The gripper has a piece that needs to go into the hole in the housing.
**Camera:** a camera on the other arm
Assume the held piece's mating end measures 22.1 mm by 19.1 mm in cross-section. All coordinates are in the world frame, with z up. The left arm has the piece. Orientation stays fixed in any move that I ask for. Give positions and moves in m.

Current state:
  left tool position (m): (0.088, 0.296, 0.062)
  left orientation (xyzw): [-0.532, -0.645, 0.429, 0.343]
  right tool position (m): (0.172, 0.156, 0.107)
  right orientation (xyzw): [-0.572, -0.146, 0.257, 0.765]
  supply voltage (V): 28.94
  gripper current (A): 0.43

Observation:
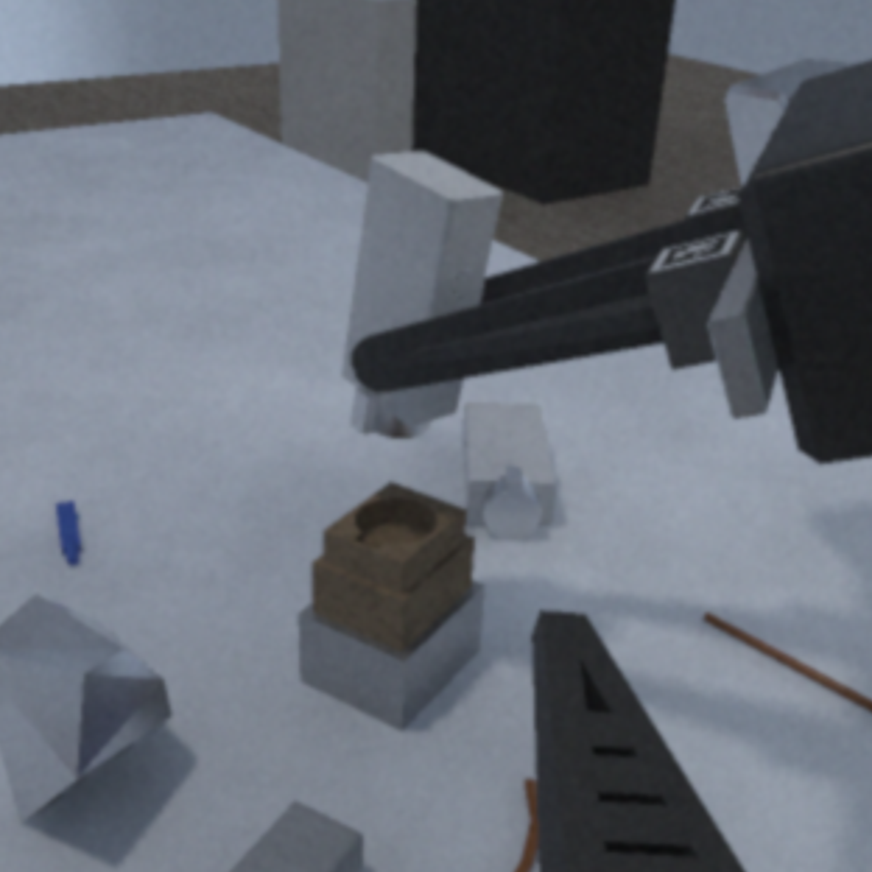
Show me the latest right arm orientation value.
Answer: [-0.572, -0.146, 0.257, 0.765]
